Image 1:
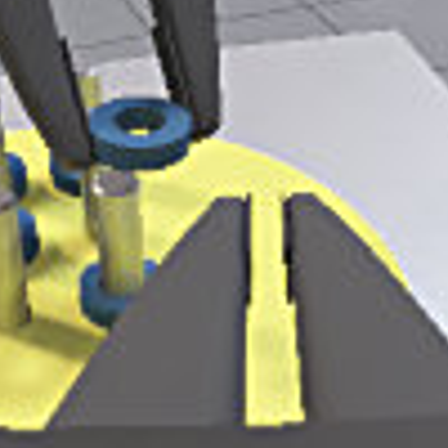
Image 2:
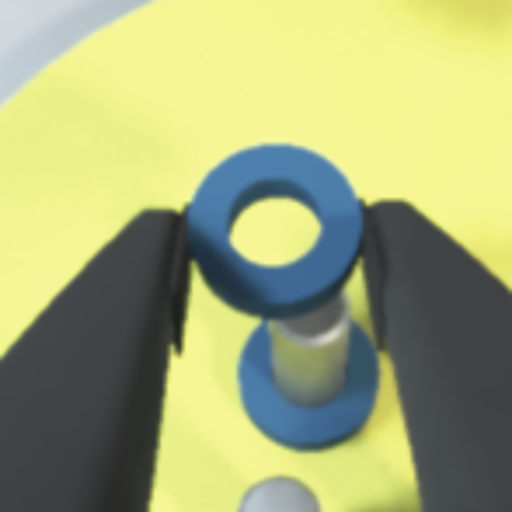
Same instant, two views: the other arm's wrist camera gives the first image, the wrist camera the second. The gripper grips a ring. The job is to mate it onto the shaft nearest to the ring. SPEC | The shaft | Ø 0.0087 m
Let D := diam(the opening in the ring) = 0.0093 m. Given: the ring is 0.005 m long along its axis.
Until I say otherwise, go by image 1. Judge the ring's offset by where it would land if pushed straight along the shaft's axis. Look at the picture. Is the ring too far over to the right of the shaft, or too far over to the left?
right
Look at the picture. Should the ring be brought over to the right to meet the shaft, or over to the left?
left
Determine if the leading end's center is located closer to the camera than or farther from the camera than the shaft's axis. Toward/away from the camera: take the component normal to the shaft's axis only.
closer
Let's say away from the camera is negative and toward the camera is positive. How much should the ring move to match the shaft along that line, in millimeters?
-2.7 mm
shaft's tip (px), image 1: [116, 180]
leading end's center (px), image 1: [139, 146]
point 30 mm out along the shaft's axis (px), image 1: [107, 28]
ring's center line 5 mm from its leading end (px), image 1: [139, 121]
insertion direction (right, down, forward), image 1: [-0.02, 0.83, 0.56]
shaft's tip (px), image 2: [310, 305]
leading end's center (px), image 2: [276, 240]
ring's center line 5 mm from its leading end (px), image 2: [274, 221]
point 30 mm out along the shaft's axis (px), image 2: [312, 187]
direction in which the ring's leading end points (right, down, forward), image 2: [0.06, 0.43, 0.90]
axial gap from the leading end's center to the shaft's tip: 8.5 mm
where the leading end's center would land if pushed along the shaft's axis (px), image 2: [277, 271]
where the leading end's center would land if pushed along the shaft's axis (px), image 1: [141, 187]
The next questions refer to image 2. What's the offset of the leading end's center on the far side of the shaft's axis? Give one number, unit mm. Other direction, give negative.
3.9
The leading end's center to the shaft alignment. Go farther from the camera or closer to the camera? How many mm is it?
3.9 mm closer
